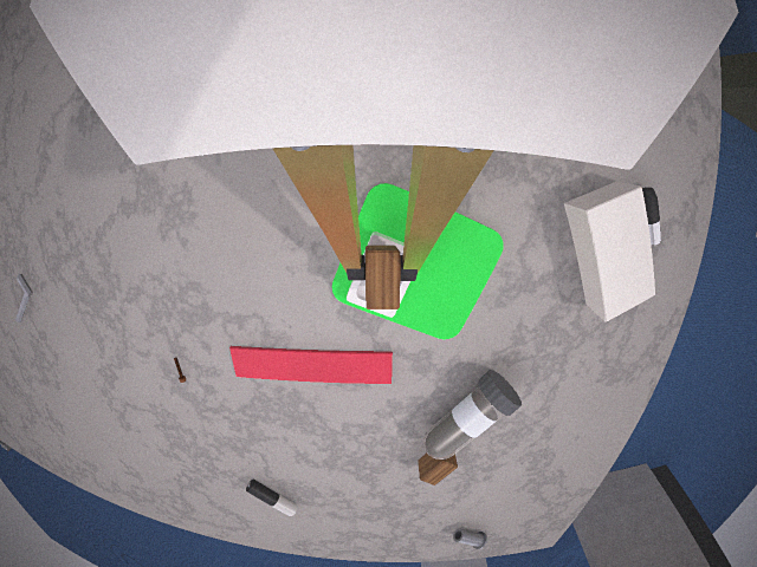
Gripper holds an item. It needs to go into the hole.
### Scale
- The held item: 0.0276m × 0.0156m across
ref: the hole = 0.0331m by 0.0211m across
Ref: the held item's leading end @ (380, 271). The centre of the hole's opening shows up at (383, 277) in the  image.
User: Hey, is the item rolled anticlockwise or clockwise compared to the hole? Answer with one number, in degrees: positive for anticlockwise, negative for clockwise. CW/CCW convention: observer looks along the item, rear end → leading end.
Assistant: 22
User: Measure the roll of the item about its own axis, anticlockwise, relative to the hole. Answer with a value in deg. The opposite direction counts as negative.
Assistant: 22
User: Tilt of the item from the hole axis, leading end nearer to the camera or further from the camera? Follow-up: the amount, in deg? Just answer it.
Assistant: further, 8°
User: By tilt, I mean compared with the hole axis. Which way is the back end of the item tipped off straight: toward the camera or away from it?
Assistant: The back end is tipped toward the camera.
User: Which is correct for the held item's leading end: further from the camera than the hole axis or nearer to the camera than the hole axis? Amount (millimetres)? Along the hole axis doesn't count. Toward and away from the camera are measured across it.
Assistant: nearer, 5.8 mm
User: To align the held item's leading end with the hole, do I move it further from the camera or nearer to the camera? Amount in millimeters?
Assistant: further, 5.8 mm
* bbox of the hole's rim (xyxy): [354, 242, 413, 310]
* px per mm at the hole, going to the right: 1.9
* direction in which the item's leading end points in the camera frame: [-0.05, -0.22, 0.97]
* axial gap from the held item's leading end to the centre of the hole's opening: 7.4 mm
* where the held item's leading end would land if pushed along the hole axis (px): (380, 267)
